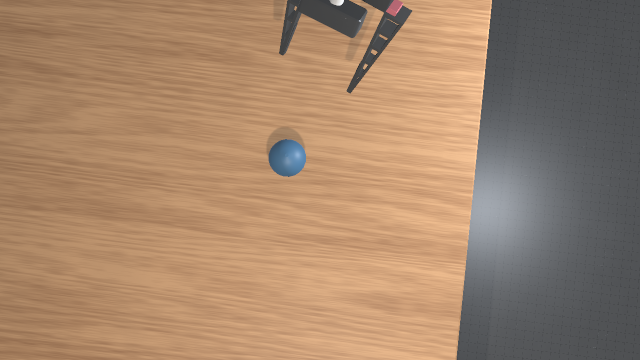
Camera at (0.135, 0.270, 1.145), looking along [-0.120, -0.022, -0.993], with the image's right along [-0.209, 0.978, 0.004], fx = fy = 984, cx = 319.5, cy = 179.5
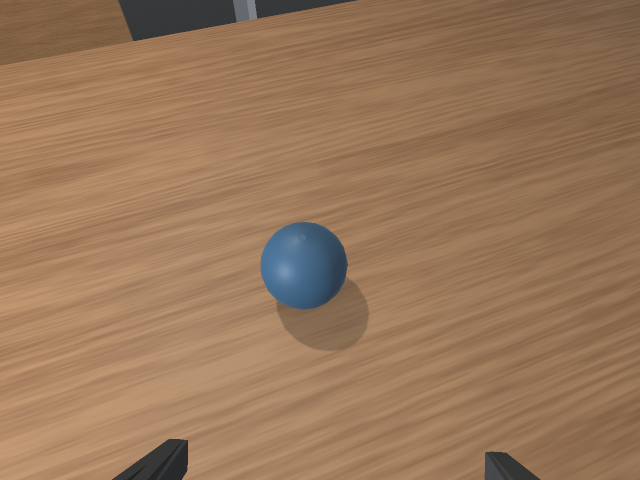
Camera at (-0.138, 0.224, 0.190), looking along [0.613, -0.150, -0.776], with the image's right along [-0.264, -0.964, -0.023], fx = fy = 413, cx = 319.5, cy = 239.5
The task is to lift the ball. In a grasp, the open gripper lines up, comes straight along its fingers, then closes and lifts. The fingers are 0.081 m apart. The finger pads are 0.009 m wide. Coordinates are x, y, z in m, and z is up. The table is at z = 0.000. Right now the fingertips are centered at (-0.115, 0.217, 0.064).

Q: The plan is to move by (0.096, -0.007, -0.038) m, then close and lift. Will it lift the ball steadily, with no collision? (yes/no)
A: yes

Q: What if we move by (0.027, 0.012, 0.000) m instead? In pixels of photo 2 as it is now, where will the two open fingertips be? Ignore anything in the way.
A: (143, 375) and (404, 384)

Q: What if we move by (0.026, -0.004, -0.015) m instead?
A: (206, 379) and (443, 387)

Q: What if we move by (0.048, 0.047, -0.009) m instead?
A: (50, 354) and (281, 361)

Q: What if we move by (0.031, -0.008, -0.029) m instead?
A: (223, 378) and (437, 386)
